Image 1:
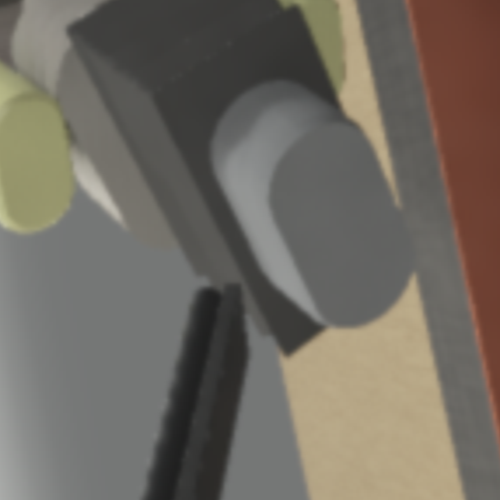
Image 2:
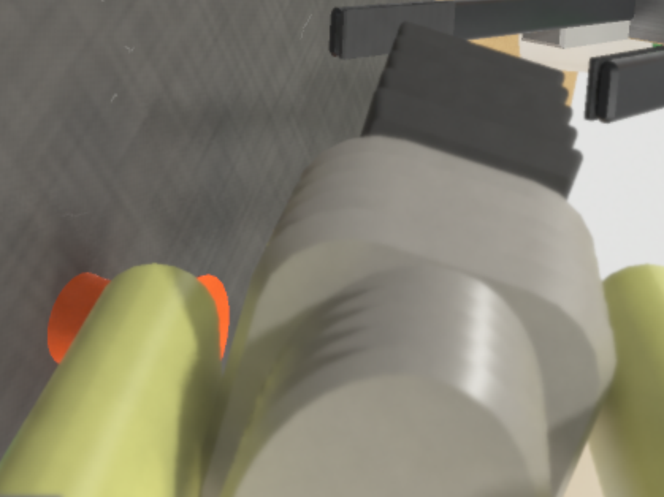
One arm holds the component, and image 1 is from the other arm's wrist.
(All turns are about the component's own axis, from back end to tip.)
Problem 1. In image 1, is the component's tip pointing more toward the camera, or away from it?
toward

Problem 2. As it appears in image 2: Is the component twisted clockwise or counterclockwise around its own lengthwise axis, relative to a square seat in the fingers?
clockwise
